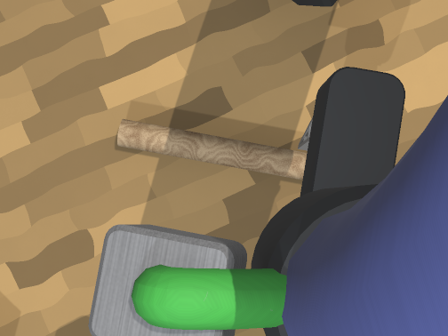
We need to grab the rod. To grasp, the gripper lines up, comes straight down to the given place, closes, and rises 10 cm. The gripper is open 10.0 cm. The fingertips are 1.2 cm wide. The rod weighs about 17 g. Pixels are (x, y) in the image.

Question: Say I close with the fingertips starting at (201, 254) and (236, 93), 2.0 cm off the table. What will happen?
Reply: The fingers miss it, and close on air.
